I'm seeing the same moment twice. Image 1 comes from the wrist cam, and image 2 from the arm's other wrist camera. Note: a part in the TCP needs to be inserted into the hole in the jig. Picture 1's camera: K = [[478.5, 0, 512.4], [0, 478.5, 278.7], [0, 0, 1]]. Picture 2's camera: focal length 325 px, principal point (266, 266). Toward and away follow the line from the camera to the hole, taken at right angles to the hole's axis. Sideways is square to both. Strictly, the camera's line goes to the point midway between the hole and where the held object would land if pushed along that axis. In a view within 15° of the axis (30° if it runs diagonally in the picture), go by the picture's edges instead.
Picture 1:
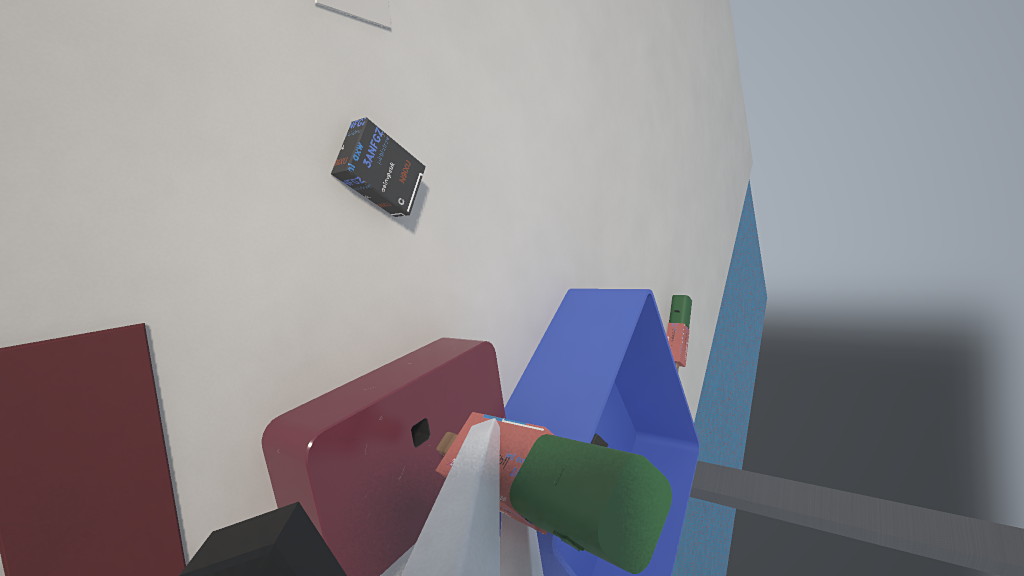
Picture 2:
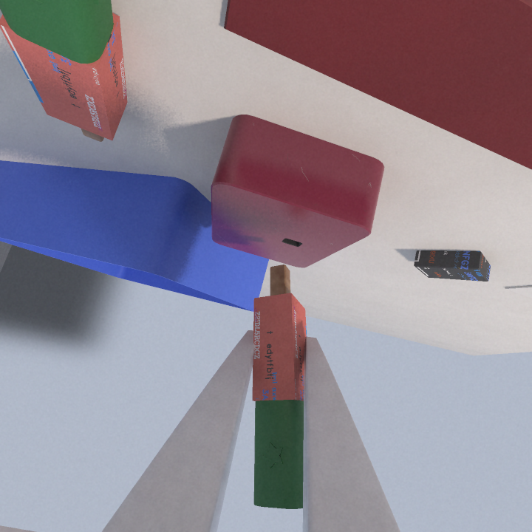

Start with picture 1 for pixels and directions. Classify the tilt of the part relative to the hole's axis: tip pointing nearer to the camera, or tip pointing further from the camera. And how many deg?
21 degrees further
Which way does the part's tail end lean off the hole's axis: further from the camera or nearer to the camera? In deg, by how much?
21 degrees nearer
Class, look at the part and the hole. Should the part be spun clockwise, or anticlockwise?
clockwise
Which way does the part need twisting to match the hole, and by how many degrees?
Clockwise, 33°
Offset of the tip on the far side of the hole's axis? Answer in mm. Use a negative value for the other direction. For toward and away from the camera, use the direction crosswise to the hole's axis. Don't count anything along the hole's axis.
1.4
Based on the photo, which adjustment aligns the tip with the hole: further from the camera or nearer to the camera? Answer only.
nearer
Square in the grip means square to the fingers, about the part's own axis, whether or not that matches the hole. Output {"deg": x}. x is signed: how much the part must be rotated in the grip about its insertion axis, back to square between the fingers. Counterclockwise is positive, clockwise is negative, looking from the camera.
{"deg": -20}
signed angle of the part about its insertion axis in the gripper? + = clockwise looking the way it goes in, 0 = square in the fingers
-20°
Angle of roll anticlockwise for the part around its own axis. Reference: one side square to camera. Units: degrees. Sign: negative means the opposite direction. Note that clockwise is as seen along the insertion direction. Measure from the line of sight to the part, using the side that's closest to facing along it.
-15
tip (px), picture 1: (448, 445)
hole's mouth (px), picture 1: (421, 432)
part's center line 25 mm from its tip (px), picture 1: (485, 458)
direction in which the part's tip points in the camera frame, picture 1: [-0.56, 0.13, 0.82]
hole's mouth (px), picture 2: (291, 242)
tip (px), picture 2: (280, 268)
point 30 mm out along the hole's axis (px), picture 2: (275, 307)
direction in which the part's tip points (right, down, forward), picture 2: [0.00, -0.90, 0.45]
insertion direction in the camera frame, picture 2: [0.25, -0.95, 0.18]
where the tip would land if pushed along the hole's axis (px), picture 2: (287, 241)
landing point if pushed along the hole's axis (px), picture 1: (422, 438)
